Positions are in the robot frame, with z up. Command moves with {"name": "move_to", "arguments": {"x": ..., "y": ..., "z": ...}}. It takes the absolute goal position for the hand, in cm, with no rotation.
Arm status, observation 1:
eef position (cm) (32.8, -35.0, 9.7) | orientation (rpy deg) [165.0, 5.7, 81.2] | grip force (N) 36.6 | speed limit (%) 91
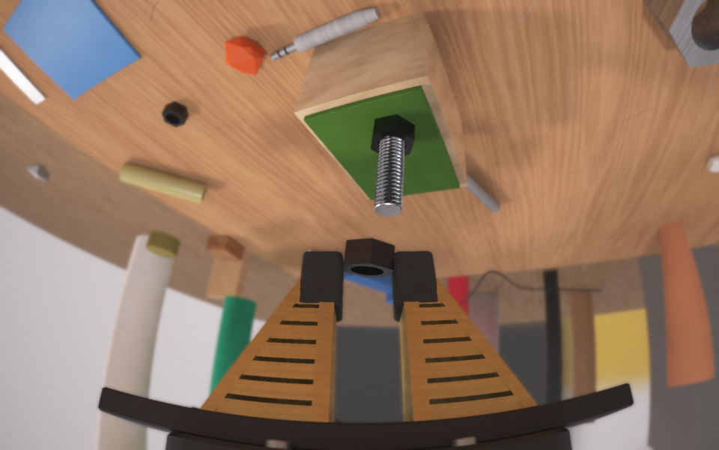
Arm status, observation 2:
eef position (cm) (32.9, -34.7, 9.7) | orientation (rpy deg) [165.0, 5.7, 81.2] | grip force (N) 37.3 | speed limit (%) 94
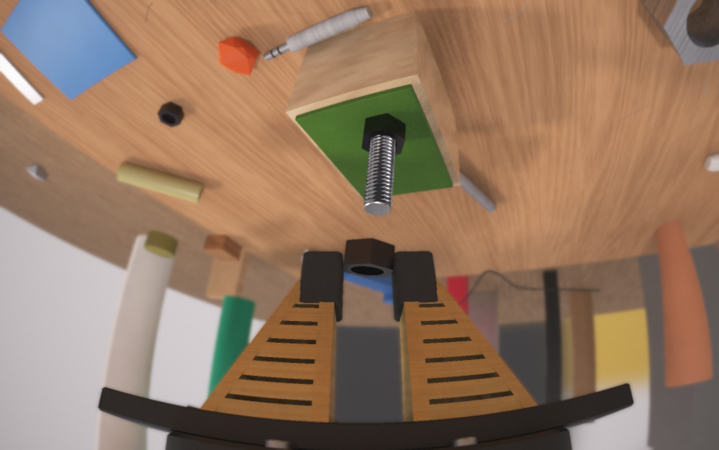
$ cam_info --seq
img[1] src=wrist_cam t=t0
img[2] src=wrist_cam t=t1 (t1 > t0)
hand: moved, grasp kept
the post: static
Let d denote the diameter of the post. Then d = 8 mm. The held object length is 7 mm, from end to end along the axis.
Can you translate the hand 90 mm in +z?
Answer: {"name": "move_to", "arguments": {"x": 32.9, "y": -34.7, "z": 18.7}}
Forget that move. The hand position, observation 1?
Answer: (32.8, -35.0, 9.7)
